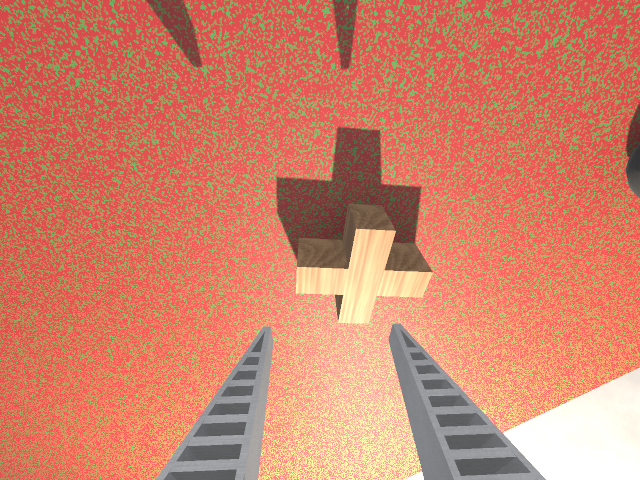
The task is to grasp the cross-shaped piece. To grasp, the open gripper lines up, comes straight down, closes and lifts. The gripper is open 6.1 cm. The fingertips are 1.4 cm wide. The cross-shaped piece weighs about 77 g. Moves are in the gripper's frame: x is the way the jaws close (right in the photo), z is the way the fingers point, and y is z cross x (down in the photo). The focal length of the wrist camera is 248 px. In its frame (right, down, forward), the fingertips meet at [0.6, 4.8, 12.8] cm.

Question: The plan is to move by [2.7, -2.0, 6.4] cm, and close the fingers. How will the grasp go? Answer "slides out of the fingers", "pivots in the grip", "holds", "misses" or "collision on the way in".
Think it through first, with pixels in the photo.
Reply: Open fingertips: [320, 233] and [408, 232]
Their height above the table: 1.6 cm
Way in: clear.
The fingers overlap it by 1.8 cm from their tips.
Width at the pads: 2.4 cm
Once gripped, the pads press on it head-on.
Weight: about 77 g
Center of mass: [359, 266], 3.0 cm horizontally from the middle of where it's gripped
The pads can hold that.
Answer: holds
